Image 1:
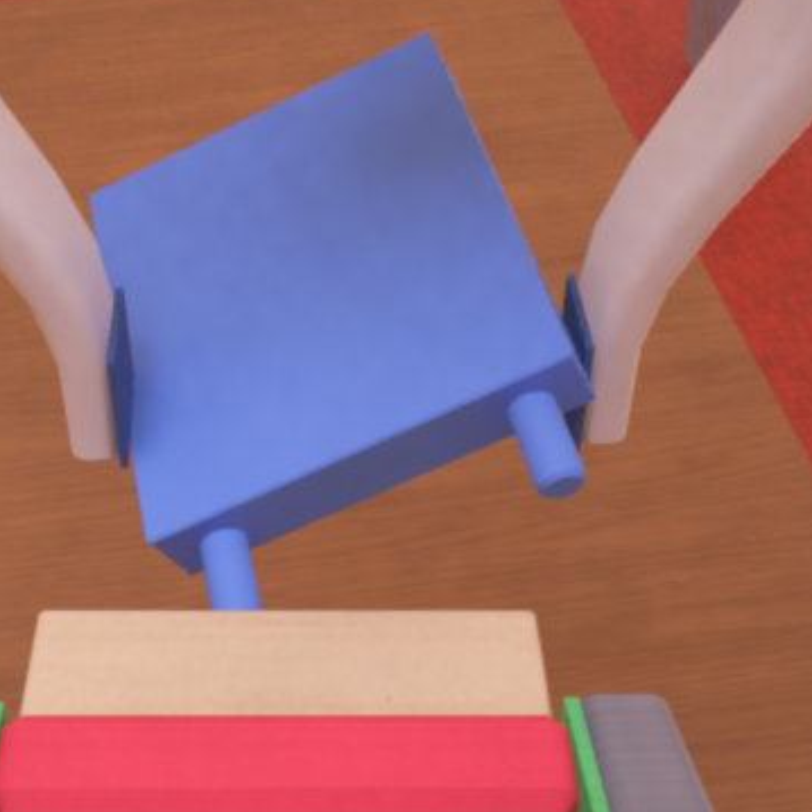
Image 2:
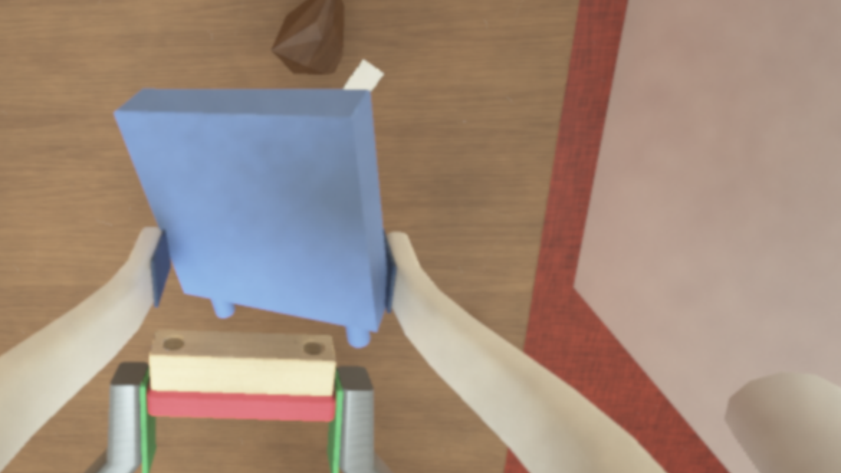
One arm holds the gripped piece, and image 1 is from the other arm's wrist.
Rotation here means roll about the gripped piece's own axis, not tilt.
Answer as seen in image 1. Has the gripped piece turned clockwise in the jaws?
no
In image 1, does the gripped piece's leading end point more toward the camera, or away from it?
toward
